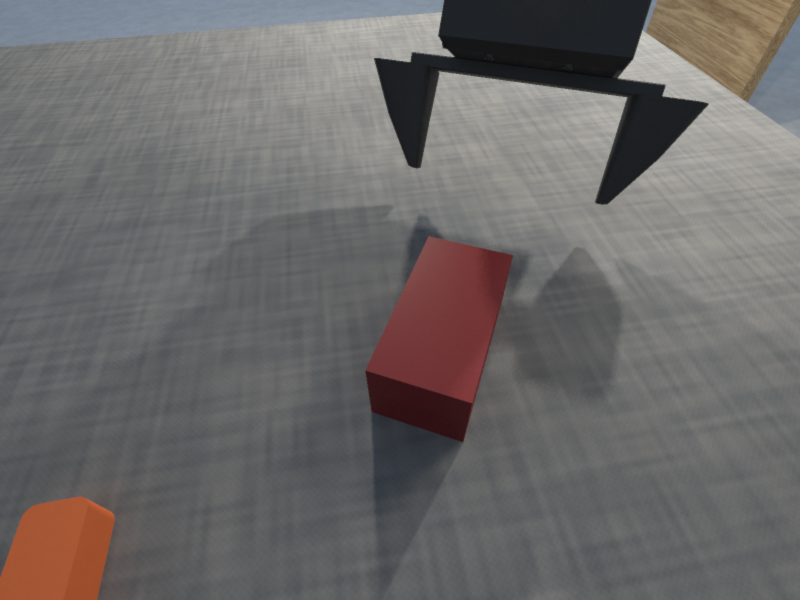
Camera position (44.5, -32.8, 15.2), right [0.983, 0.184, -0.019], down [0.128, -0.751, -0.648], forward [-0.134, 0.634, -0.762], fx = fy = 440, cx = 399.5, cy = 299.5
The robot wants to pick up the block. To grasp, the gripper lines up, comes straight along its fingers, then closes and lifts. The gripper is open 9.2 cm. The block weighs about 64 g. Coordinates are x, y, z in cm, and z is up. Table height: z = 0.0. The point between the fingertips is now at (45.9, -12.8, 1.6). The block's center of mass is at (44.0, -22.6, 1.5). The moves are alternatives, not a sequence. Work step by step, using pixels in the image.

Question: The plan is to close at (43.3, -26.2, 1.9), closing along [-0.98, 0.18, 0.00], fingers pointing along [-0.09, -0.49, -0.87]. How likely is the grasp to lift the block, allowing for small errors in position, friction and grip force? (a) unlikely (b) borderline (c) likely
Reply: Open fingertips: (288, 364) and (552, 455)
Their height above the table: 1.9 cm
Way in: clear.
The fingers overlap it by 1.5 cm from their tips.
Width at the pads: 3.4 cm
Once gripped, the pads press on it head-on.
Weight: about 64 g
Center of mass: (444, 331)
The pads can hold that.
Answer: c

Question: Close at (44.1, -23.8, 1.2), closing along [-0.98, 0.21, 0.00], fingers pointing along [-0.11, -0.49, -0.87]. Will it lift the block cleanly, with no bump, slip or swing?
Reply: Open fingertips: (332, 323) and (567, 403)
Their height above the table: 1.2 cm
Way in: clear.
The fingers overlap it by 2.3 cm from their tips.
Width at the pads: 3.5 cm
Once gripped, the pads press on it head-on.
Weight: about 64 g
Center of mass: (444, 331)
The pads can hold that.
Answer: Yes

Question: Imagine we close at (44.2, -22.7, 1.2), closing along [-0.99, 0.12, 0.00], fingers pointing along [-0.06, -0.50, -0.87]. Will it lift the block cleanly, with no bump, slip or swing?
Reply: Open fingertips: (337, 310) and (569, 365)
Their height above the table: 1.2 cm
Way in: clear.
The fingers overlap it by 2.3 cm from their tips.
Width at the pads: 3.5 cm
Once gripped, the pads press on it head-on.
Weight: about 64 g
Center of mass: (444, 331)
The pads can hold that.
Answer: Yes.
